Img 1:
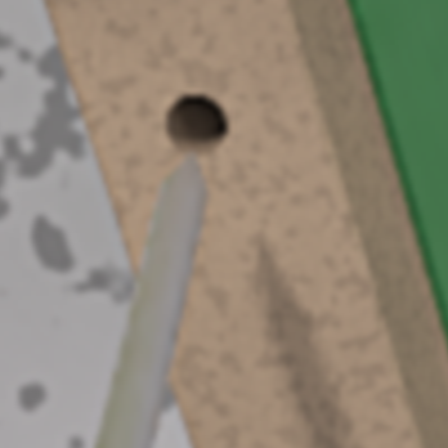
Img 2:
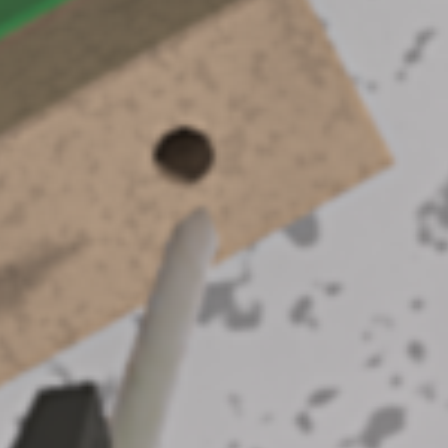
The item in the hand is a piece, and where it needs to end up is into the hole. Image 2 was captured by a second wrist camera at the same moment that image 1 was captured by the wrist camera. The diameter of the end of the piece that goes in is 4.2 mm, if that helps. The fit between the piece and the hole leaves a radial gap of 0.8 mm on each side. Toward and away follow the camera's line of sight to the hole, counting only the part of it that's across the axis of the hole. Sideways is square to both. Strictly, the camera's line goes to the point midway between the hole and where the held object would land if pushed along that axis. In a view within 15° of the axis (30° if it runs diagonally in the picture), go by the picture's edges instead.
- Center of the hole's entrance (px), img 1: [196, 124]
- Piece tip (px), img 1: [192, 154]
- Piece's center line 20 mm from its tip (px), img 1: [162, 286]
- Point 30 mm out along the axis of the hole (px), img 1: [129, 217]
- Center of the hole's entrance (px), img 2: [183, 156]
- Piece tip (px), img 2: [203, 208]
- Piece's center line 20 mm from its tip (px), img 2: [170, 312]
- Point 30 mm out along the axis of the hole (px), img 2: [234, 271]
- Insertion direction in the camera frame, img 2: [-0.18, -0.39, 0.90]
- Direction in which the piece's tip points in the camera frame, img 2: [0.09, -0.48, 0.87]
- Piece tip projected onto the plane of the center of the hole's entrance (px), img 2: [187, 171]
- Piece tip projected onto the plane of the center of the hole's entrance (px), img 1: [213, 125]

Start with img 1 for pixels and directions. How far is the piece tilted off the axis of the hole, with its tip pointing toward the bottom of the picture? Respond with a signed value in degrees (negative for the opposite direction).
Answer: -17

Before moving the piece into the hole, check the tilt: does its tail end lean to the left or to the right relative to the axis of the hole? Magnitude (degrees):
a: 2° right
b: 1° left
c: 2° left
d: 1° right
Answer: a

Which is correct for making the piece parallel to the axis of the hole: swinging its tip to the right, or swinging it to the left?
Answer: Right
